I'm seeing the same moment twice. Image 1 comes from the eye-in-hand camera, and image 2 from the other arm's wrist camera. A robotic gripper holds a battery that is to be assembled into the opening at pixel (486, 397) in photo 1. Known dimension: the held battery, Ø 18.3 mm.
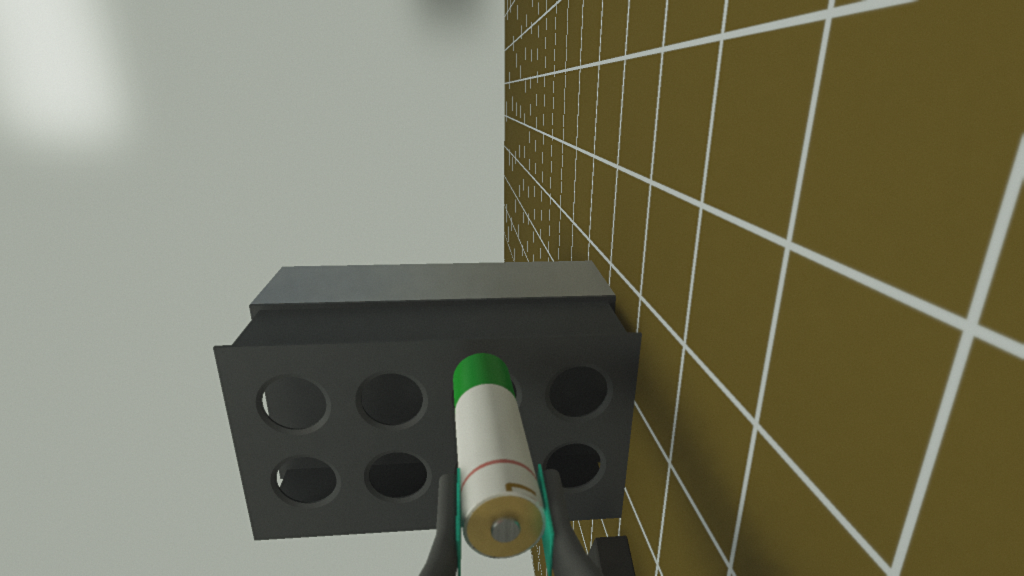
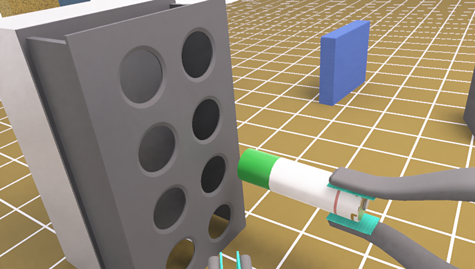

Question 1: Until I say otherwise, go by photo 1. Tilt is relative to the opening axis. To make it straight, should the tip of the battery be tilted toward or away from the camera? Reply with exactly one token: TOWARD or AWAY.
TOWARD
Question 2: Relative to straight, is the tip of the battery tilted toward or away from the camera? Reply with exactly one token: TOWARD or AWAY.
AWAY
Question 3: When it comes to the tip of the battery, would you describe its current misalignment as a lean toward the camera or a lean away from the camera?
Away
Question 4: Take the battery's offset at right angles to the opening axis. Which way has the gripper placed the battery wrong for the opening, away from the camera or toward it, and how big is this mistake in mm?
Toward the camera, 14.6 mm.
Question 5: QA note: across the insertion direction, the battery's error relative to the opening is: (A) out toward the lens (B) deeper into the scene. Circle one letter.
A
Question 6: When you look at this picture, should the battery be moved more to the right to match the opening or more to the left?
right
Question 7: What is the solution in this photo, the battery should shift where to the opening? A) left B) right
B
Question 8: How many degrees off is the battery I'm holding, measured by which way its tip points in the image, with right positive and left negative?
-2°
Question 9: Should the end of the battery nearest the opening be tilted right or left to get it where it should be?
right
